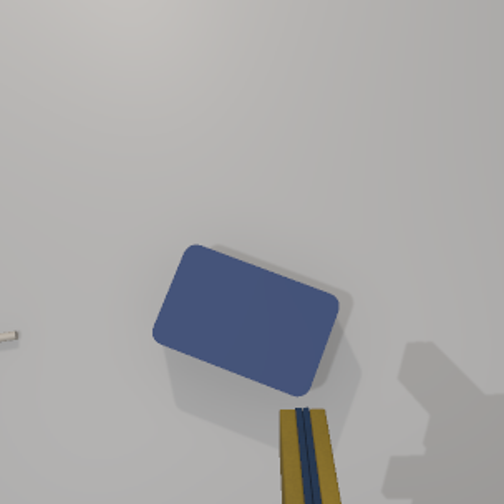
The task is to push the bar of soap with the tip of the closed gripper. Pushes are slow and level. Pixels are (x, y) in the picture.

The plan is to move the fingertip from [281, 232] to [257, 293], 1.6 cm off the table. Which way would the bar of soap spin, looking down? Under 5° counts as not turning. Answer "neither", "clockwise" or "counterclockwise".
neither
